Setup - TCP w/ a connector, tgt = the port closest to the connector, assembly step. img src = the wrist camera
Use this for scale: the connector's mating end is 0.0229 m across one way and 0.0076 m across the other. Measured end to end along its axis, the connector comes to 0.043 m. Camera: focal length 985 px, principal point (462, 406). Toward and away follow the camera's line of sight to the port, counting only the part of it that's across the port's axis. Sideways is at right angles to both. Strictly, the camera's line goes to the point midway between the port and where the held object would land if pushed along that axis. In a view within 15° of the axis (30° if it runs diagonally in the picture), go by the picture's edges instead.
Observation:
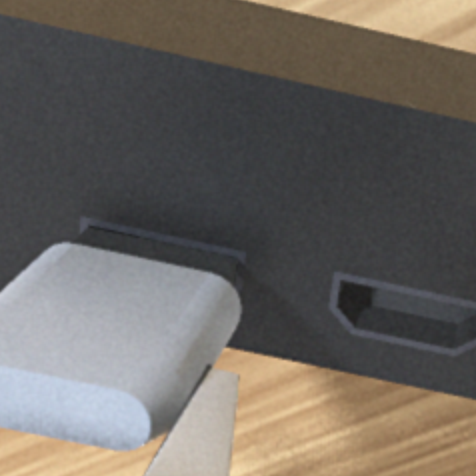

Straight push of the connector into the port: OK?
Yes. It's lined up and straight, so slide it straight in.
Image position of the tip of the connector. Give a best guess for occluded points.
(162, 265)
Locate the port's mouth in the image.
(162, 264)
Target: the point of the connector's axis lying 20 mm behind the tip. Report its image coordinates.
(116, 321)
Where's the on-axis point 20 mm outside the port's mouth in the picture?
(116, 320)
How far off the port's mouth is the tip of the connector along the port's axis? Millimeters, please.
0 mm
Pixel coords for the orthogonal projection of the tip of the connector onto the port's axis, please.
(161, 264)
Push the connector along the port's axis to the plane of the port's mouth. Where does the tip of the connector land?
(162, 264)
